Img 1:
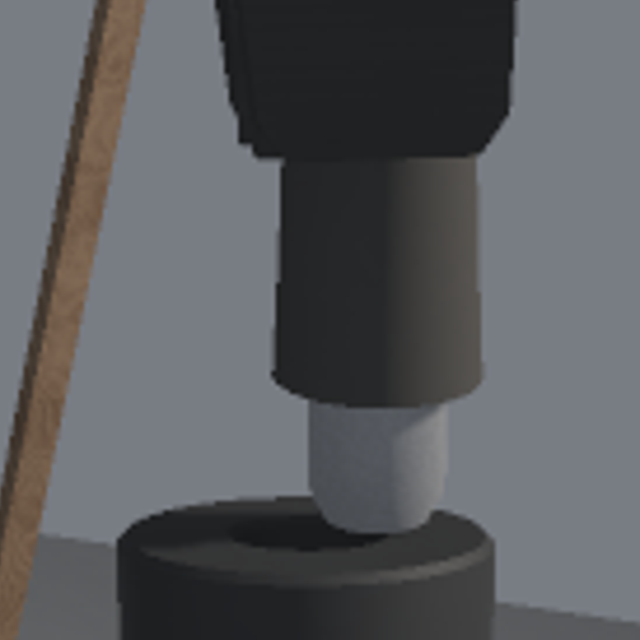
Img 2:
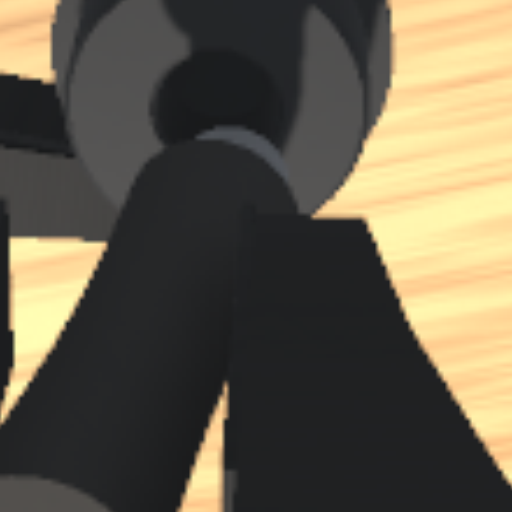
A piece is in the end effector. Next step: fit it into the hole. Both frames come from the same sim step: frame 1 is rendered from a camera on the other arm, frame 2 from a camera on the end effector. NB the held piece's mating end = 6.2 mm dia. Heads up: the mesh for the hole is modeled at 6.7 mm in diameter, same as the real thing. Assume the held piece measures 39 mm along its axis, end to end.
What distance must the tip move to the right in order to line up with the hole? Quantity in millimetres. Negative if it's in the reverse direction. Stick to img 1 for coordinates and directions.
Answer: -3.1

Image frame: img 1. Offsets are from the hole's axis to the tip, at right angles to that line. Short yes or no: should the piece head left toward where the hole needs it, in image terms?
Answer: Yes

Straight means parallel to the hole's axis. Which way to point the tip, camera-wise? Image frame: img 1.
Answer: Toward the camera.

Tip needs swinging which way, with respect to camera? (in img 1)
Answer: Toward the camera.

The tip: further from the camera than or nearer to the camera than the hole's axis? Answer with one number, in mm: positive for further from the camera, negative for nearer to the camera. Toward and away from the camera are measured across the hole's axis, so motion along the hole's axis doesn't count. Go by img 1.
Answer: 1.6

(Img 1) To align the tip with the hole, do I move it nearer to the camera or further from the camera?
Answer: Nearer
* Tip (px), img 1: (376, 513)
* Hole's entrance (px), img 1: (307, 532)
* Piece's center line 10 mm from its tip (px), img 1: (378, 299)
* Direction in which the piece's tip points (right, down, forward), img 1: [-0.04, 0.88, 0.48]
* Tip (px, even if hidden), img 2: (238, 168)
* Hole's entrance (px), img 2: (216, 110)
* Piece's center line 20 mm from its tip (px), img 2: (152, 342)
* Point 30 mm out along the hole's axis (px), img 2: (186, 396)
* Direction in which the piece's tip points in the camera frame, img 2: [0.17, -0.43, 0.89]
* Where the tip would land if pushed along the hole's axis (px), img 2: (239, 164)
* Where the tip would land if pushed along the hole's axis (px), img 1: (376, 525)
